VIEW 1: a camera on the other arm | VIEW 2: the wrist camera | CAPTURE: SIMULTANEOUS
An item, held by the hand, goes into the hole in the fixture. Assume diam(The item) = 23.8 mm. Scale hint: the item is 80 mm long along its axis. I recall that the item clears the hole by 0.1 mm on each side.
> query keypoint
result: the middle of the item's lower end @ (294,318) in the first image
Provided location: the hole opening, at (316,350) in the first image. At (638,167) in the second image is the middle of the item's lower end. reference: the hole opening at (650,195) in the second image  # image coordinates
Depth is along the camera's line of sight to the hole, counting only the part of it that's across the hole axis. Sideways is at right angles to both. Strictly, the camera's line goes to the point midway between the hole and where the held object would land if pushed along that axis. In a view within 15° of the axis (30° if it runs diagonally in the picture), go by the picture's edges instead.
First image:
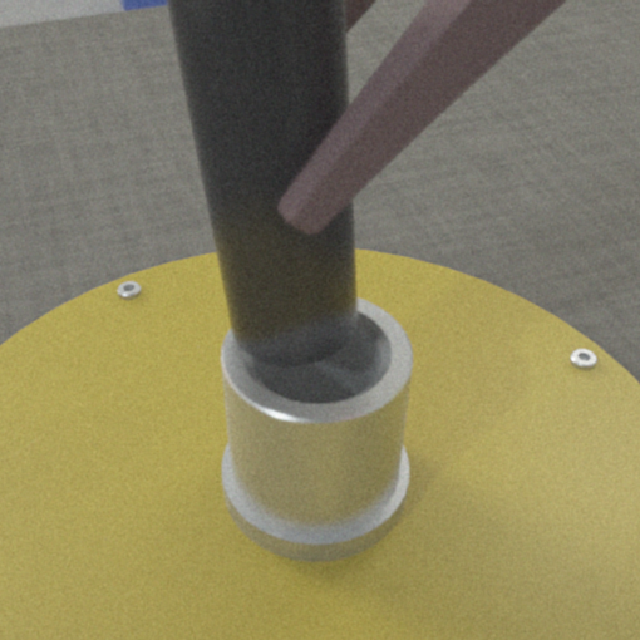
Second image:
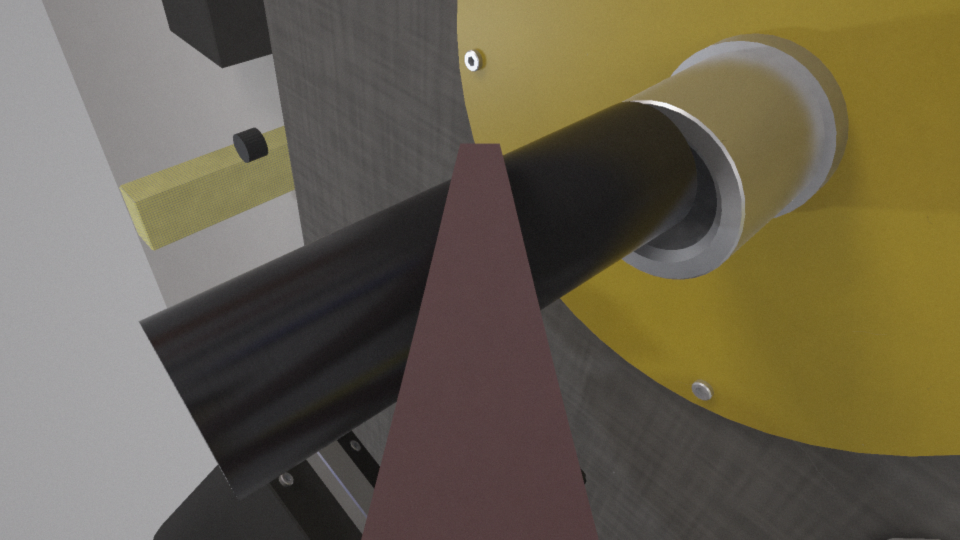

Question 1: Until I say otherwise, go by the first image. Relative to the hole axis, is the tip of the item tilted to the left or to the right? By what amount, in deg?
4° right
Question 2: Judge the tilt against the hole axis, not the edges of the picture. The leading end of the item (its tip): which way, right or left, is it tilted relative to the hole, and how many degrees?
Right, 4°
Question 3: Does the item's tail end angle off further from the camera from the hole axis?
No
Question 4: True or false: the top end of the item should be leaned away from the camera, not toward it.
True
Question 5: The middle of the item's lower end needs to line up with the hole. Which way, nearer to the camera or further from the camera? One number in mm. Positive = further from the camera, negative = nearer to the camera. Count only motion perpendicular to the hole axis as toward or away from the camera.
-5.2
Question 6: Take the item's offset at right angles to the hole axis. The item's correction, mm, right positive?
4.2 mm
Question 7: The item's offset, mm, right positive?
-4.2 mm
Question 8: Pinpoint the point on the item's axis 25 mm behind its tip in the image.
(281,212)
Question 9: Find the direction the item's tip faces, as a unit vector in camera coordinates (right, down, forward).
[0.09, 0.69, 0.72]
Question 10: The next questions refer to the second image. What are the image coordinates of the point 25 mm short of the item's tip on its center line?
(535,224)
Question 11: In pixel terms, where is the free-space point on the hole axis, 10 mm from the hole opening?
(618,217)
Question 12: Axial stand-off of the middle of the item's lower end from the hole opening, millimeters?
3.2 mm
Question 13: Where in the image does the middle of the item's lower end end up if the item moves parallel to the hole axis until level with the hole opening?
(648,161)
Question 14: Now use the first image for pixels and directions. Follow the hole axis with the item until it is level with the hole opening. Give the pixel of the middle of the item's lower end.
(294,331)
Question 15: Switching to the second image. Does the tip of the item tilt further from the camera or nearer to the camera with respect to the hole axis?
Nearer
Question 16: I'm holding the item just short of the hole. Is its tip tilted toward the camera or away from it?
Toward the camera.
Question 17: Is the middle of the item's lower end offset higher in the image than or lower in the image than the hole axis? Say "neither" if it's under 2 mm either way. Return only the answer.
Higher
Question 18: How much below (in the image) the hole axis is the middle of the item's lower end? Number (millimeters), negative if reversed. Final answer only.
-5.3
